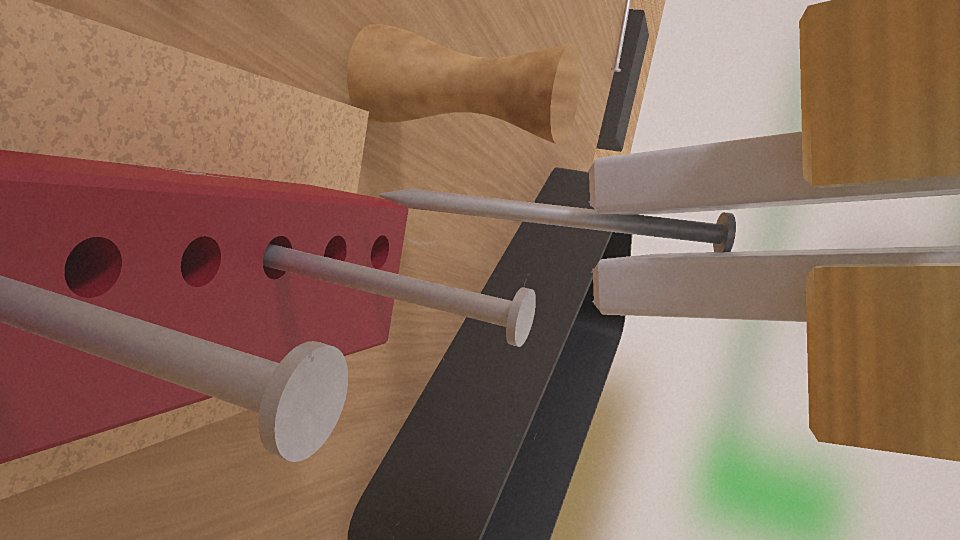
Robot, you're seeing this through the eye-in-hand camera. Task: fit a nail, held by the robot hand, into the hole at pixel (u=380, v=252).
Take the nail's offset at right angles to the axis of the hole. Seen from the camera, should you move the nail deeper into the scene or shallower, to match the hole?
Deeper
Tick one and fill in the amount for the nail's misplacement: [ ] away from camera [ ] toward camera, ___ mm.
Toward camera, 9.3 mm
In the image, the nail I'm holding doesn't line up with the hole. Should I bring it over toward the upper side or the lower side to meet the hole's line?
lower
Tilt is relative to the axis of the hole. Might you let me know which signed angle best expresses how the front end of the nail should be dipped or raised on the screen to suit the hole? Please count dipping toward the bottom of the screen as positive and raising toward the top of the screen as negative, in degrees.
-5°
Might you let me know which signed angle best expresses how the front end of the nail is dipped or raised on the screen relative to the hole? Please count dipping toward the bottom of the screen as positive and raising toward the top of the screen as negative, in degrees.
+5°
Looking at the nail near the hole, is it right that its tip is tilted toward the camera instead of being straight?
Yes
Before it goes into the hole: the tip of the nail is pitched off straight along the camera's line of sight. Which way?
Toward the lens
